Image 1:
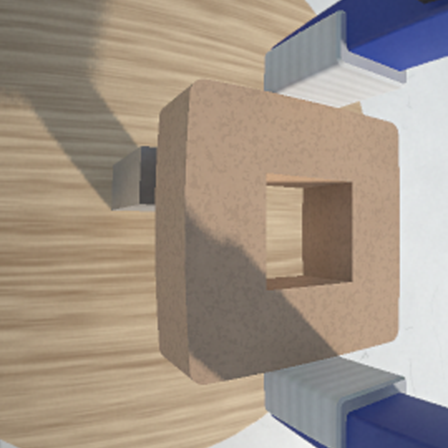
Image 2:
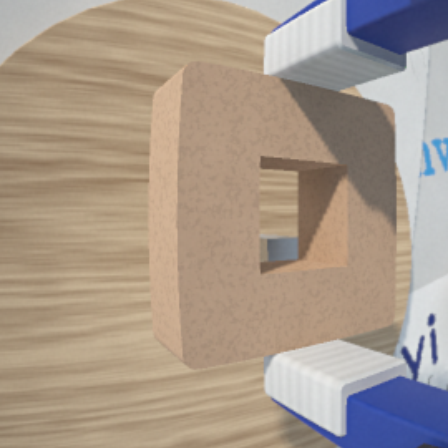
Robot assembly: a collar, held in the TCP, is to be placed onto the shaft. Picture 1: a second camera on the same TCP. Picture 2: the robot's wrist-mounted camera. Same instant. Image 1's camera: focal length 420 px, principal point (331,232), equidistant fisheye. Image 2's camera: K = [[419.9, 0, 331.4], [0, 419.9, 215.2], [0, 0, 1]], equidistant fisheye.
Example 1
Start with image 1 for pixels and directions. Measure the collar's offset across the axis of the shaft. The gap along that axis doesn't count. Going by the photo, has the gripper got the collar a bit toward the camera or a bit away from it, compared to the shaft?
A bit away from the camera, 14.0 mm.
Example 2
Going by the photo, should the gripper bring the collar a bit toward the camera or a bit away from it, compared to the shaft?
A bit toward the camera, 14.0 mm.
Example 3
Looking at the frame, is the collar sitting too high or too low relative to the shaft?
Too low
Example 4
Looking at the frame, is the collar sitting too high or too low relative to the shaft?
Too low
